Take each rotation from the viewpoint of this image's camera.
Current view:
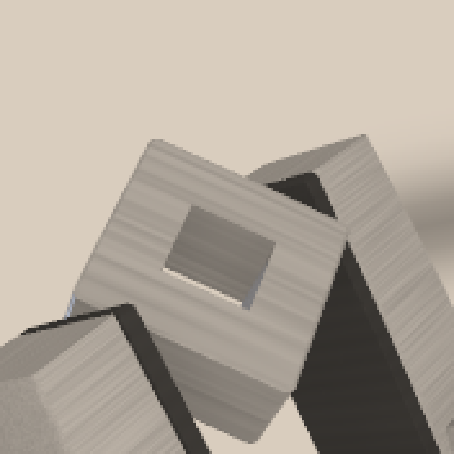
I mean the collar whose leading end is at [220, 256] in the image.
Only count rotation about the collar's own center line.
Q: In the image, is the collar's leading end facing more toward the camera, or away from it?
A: toward

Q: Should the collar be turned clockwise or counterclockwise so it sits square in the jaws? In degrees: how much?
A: clockwise, 22.2°
